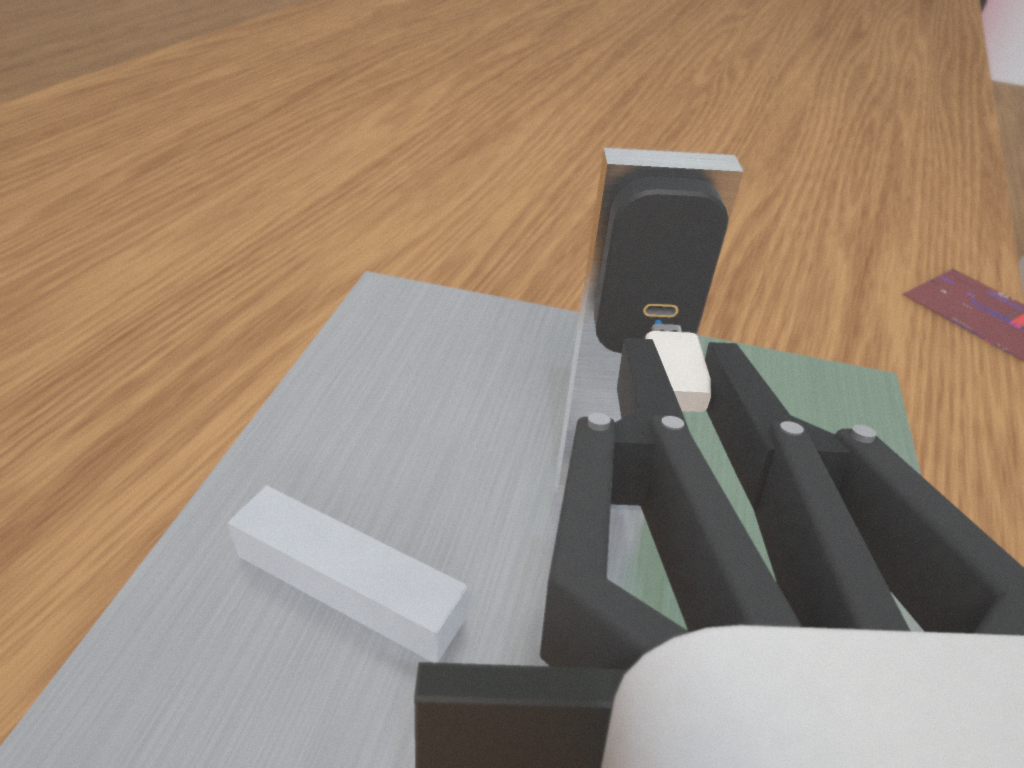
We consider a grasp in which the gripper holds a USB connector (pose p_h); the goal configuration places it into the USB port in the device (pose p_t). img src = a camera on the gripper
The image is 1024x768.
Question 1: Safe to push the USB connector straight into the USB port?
Yes. It's lined up and straight, so slide it straight in.
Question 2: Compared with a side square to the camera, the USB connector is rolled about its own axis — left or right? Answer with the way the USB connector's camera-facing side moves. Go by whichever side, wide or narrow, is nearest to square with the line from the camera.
right
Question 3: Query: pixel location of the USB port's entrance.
(660, 310)
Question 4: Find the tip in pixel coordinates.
(665, 327)
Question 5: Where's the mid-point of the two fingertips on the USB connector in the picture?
(676, 367)
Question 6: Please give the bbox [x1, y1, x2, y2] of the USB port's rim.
[645, 305, 676, 315]
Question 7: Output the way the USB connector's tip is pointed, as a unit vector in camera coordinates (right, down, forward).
[0.01, -0.66, 0.75]
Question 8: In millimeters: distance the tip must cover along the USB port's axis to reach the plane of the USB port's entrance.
8.2 mm
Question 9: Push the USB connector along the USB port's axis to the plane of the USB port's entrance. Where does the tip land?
(661, 310)
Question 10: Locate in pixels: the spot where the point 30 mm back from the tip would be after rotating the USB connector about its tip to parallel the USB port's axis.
(684, 398)
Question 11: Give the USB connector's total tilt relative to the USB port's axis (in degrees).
0 degrees
